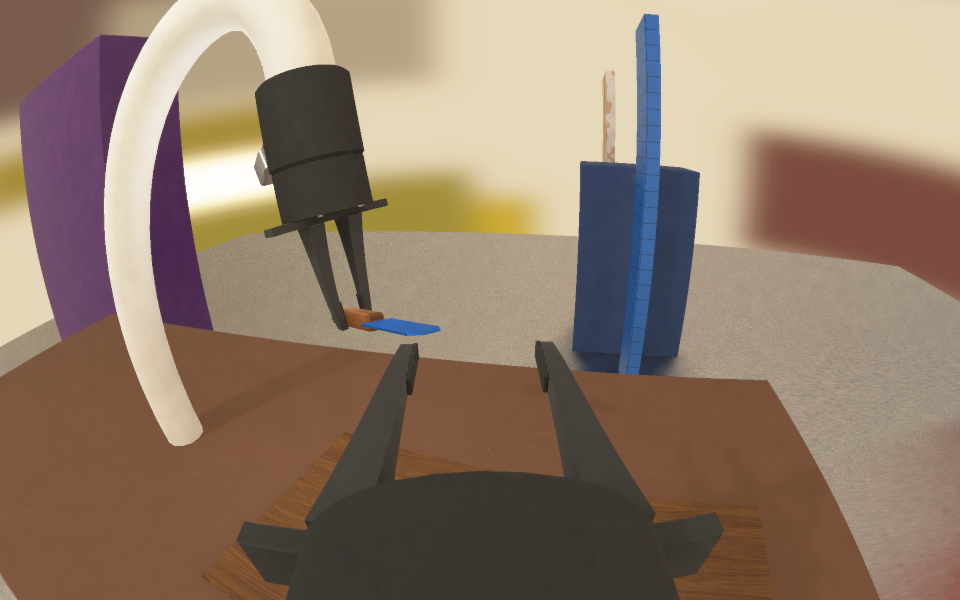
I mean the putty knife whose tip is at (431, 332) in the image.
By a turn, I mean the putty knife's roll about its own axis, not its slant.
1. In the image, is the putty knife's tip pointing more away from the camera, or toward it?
Toward

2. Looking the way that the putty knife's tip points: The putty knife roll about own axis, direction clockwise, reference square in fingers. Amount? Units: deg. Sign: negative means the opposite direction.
-11

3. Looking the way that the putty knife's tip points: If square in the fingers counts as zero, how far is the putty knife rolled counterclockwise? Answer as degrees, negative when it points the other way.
11

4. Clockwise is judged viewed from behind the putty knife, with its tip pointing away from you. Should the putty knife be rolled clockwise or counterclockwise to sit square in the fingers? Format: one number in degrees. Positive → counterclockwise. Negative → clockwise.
-11
